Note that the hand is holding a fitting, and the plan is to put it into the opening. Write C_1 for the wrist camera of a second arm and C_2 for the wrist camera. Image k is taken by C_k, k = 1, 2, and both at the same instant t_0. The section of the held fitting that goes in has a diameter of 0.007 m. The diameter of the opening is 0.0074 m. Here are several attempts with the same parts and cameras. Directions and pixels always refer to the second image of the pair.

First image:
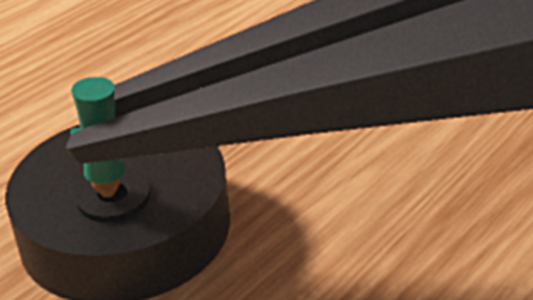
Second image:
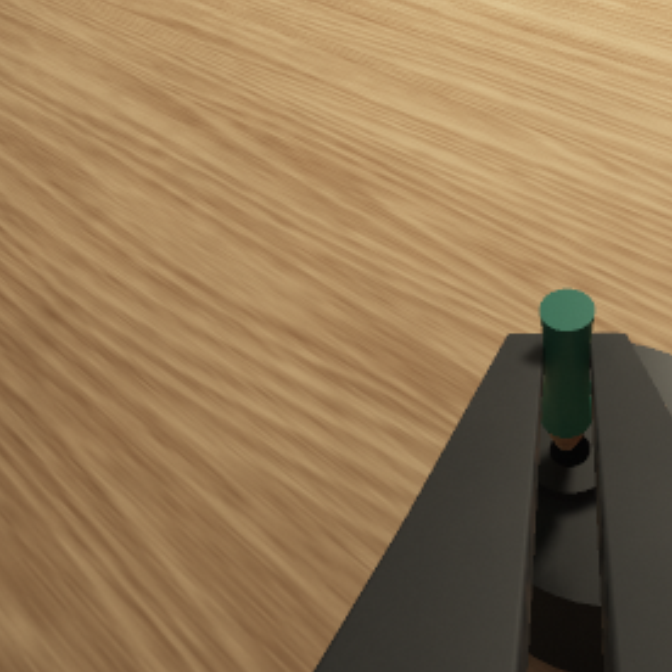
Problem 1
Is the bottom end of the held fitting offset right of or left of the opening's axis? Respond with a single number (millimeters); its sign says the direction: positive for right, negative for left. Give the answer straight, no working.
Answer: -1

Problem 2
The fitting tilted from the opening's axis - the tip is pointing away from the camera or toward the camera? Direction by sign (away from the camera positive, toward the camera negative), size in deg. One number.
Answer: 2.4

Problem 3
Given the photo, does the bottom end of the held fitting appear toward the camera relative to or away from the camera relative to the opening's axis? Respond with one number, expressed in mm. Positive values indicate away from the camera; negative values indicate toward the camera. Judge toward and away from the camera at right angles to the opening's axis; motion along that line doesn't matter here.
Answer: 1

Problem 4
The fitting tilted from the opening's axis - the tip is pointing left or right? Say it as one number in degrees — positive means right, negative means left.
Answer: -0.2

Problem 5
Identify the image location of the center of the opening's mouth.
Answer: (570, 448)

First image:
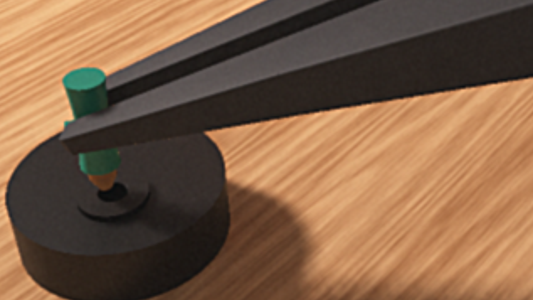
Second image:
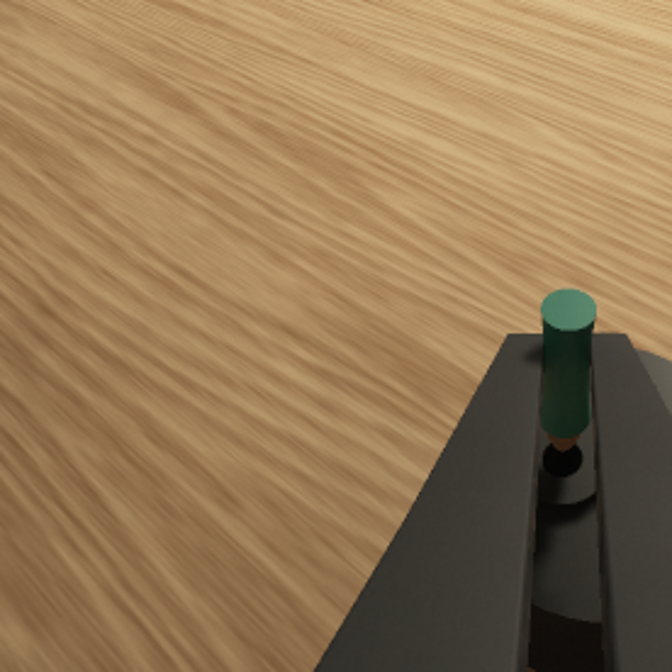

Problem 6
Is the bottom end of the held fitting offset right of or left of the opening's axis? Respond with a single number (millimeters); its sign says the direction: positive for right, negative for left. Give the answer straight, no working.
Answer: 0

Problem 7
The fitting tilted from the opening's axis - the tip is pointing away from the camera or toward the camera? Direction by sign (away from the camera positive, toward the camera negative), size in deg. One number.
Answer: -0.6

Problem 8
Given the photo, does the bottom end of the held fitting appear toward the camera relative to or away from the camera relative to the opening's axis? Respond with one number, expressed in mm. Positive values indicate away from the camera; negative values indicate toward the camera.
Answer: 2

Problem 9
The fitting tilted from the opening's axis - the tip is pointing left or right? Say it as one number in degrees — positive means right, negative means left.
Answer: -1.8

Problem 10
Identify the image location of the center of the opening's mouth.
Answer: (562, 458)

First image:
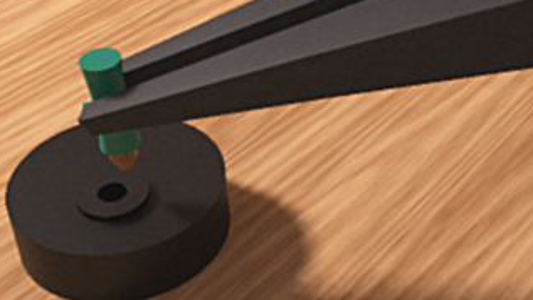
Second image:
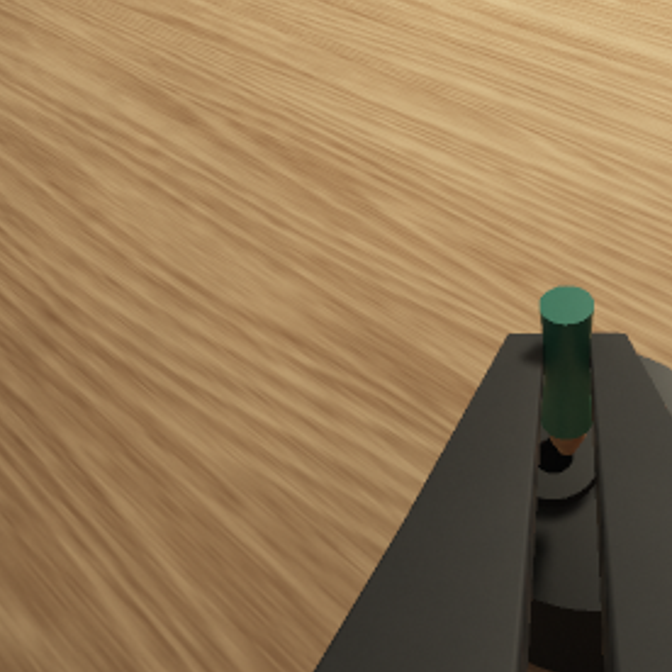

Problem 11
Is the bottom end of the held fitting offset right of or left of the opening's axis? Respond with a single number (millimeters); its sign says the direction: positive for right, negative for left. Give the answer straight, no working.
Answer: 3

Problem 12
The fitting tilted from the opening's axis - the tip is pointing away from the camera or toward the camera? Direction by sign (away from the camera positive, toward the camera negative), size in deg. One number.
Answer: -2.9

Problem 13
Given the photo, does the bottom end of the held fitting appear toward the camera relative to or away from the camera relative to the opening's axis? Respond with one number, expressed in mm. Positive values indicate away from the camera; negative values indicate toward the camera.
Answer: -4

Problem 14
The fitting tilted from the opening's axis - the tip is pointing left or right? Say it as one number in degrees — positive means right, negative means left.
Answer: 0.3

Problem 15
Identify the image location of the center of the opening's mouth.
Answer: (553, 455)

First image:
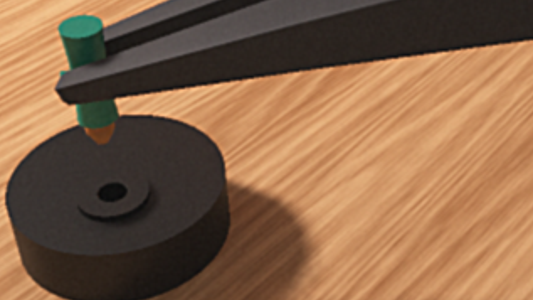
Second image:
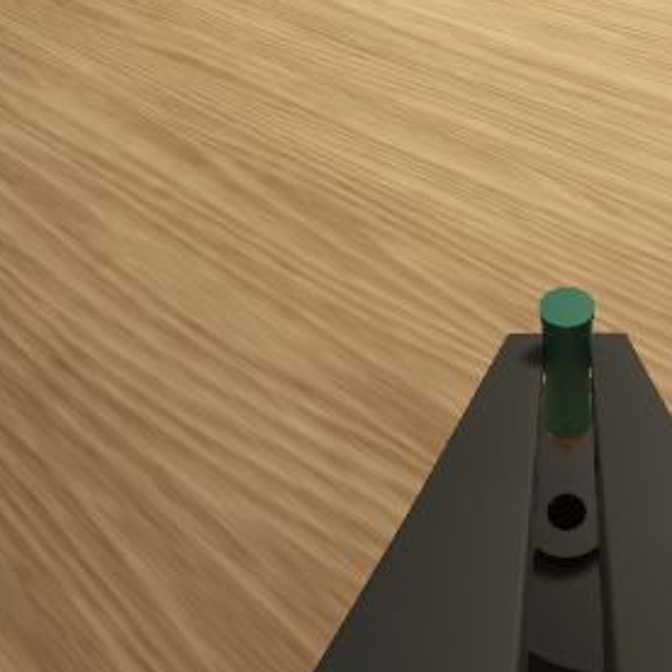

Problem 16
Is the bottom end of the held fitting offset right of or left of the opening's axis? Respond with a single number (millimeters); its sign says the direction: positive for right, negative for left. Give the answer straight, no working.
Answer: 0

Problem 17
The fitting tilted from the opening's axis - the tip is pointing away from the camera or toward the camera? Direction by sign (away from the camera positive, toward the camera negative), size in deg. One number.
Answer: 0.0

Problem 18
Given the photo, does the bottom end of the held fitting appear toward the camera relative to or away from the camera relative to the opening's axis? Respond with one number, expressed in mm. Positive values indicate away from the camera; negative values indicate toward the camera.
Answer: 0

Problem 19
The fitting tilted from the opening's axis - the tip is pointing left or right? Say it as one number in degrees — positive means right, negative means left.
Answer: 0.0

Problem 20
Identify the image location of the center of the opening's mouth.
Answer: (566, 511)

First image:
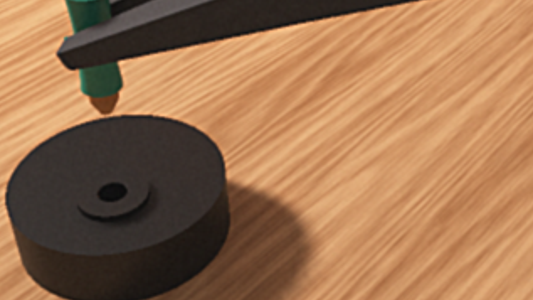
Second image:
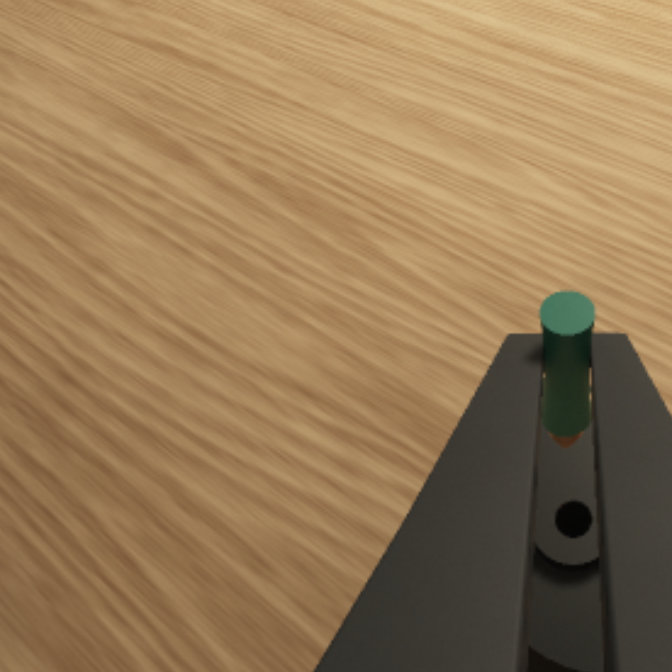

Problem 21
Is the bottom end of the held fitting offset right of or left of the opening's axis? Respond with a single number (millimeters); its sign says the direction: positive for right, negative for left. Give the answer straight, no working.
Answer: -2

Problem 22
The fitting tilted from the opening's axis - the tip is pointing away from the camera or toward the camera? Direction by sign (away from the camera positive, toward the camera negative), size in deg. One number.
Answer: 0.6

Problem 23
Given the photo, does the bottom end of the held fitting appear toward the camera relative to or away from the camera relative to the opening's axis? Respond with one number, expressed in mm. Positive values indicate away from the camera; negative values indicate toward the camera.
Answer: -3

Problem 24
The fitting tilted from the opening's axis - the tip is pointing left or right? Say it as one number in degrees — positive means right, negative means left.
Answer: -0.3

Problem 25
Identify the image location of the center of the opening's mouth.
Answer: (573, 518)
